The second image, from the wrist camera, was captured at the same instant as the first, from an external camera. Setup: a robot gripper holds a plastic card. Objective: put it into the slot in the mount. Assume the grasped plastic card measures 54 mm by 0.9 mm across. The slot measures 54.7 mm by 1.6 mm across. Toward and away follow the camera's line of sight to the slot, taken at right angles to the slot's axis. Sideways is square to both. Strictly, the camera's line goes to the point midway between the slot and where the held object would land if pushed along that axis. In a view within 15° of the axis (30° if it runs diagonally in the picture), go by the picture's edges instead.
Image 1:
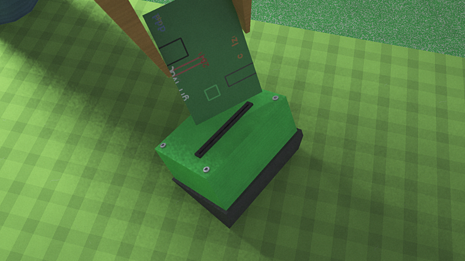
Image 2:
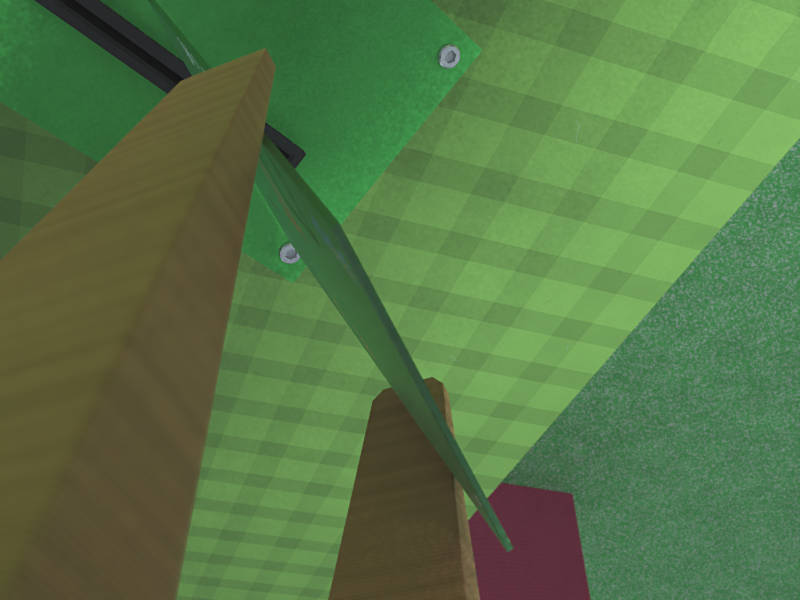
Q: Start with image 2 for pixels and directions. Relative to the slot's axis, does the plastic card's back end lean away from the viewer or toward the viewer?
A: away

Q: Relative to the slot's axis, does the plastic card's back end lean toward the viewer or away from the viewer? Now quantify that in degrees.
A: away, 3°
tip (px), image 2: (228, 133)
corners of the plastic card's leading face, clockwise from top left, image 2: (150, 5), (155, 2), (292, 237), (288, 240)

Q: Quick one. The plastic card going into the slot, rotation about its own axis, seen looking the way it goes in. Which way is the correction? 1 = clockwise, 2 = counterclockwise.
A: 2

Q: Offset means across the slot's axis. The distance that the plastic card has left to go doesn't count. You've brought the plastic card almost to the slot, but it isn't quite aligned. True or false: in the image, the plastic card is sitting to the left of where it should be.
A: False
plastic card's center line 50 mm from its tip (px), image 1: (205, 48)

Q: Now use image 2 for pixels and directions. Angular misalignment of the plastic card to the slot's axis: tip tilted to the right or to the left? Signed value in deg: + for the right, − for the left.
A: -2

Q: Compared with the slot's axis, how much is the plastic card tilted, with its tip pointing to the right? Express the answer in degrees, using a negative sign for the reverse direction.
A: -2
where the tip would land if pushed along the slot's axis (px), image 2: (216, 114)
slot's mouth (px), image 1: (224, 127)
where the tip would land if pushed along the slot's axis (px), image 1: (234, 118)
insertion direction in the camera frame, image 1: [0.34, 0.69, 0.64]
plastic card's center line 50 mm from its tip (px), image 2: (323, 261)

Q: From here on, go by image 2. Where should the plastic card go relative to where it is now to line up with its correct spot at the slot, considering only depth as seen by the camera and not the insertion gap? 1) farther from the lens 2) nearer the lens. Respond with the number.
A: 2

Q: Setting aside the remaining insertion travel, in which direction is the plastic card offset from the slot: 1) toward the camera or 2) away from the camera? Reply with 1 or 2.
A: 2
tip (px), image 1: (229, 108)
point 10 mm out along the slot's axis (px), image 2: (183, 93)
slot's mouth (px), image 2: (174, 77)

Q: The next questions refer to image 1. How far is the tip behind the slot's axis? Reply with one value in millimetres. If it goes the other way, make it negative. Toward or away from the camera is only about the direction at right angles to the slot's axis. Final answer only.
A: 4.3

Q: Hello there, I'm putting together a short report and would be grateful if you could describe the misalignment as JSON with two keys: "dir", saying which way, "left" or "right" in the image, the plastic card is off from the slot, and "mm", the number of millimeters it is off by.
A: {"dir": "right", "mm": 9.5}

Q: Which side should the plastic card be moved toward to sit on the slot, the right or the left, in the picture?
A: left
